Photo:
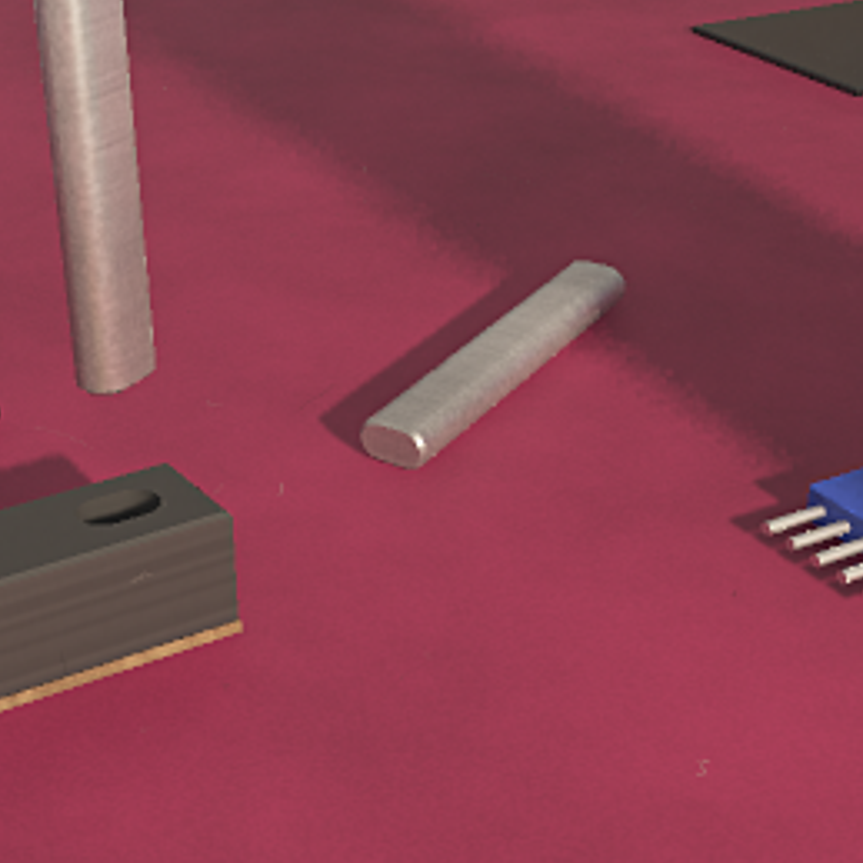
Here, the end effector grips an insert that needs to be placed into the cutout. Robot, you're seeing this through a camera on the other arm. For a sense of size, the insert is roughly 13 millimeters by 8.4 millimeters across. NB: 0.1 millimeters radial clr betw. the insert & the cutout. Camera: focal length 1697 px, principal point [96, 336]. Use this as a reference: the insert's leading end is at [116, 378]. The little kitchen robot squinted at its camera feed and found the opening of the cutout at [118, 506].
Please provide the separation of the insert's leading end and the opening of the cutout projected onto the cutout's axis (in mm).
21.5
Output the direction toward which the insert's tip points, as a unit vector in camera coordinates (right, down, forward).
[0.10, 0.92, 0.38]
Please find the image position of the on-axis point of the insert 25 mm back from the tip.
[99, 210]
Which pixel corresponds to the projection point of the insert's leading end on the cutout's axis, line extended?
[106, 372]
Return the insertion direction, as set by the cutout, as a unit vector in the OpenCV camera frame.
[0.08, 0.92, 0.37]
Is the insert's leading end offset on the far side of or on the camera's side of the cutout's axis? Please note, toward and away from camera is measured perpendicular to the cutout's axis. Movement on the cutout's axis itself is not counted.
Camera's side
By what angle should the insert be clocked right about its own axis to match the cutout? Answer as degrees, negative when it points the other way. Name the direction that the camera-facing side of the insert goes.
-26
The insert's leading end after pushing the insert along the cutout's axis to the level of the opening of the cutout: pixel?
[127, 514]
